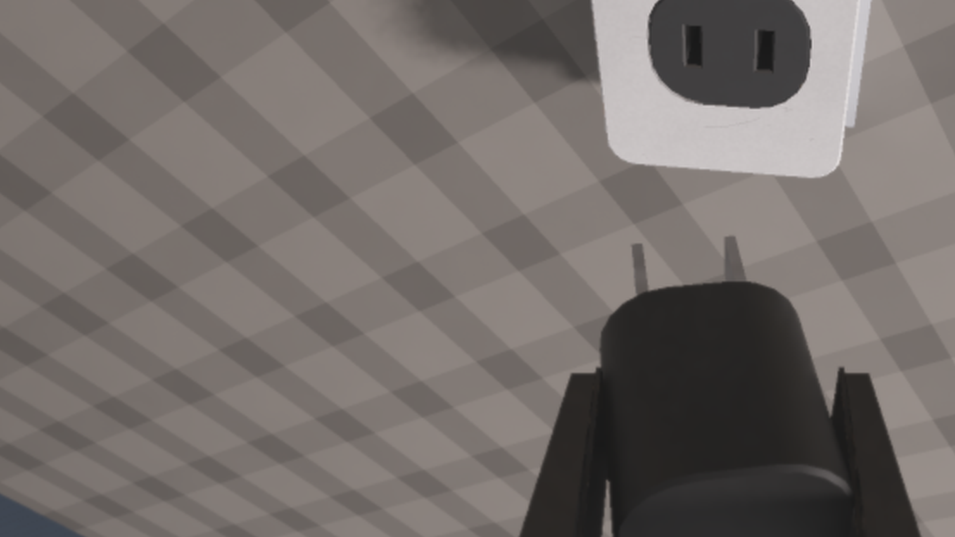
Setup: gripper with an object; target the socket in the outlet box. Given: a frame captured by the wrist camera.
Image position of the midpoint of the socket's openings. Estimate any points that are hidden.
(728, 49)
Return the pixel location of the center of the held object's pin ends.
(683, 257)
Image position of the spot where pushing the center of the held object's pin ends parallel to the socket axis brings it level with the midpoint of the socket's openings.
(729, 50)
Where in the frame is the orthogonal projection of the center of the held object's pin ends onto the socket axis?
(681, 255)
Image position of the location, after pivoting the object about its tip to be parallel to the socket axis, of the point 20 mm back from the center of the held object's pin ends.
(659, 365)
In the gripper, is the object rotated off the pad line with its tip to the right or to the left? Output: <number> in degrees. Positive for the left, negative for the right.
8
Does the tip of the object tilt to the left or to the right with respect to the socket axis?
left
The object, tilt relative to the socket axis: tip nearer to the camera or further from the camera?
further
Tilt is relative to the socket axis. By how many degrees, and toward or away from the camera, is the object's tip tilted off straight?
9 degrees, away from the camera.
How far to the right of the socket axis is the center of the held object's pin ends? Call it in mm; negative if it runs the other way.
0.3
